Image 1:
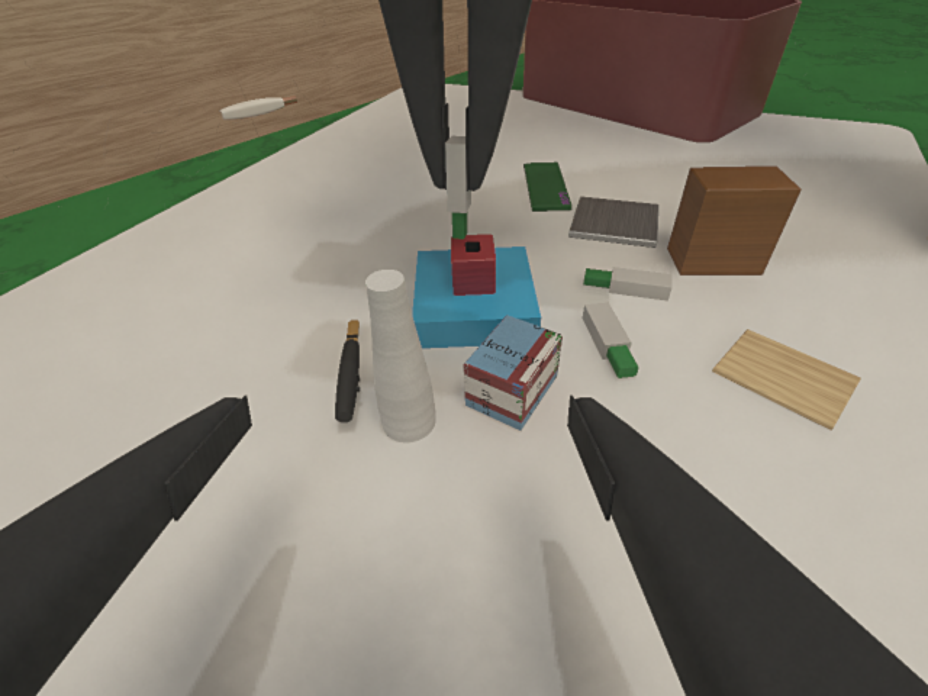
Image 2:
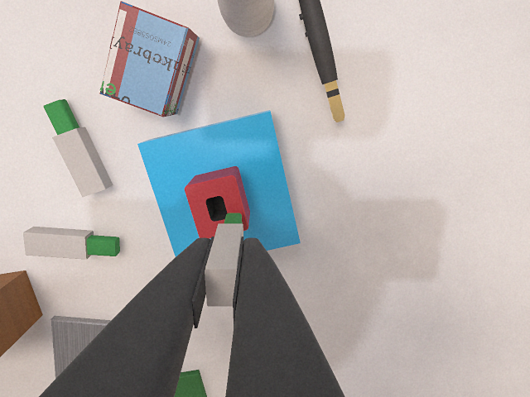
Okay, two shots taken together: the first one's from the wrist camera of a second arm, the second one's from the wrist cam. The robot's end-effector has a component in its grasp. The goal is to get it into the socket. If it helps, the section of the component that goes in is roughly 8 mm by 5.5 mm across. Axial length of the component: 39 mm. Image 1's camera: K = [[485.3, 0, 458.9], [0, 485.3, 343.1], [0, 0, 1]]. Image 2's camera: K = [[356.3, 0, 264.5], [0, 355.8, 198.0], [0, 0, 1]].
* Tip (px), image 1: x=460, y=234
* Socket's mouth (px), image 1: x=472, y=246
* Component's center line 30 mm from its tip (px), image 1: x=458, y=163
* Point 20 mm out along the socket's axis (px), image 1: x=471, y=202
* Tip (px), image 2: x=234, y=223
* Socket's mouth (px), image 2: x=216, y=208
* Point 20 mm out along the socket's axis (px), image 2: x=208, y=229
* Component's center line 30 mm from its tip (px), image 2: x=225, y=269
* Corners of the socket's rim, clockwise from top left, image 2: x=204, y=199, x=222, y=195, x=228, y=218, x=211, y=222
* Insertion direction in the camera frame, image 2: [0.00, -0.28, 0.96]
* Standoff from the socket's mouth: 2.6 mm
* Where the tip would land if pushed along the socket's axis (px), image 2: x=234, y=220
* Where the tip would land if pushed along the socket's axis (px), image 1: x=460, y=240

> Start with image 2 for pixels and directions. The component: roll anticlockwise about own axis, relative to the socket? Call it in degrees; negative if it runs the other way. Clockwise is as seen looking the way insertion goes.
-13.4

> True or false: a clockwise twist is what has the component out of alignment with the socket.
True

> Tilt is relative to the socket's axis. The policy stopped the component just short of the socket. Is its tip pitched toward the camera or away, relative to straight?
Its tip is pitched toward the camera.

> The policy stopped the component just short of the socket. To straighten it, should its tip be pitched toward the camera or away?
Its tip should be pitched away from the camera.

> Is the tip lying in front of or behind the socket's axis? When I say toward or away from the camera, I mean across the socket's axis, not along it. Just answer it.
Behind

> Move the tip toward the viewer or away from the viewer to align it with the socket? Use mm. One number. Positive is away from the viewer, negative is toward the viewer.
-2.2

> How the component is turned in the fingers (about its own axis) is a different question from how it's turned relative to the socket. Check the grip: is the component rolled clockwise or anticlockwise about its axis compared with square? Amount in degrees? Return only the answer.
0.0°

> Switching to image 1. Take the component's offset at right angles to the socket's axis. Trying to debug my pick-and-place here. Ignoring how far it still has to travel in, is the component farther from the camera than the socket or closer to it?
Farther

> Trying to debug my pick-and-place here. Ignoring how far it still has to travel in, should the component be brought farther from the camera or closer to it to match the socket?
Closer
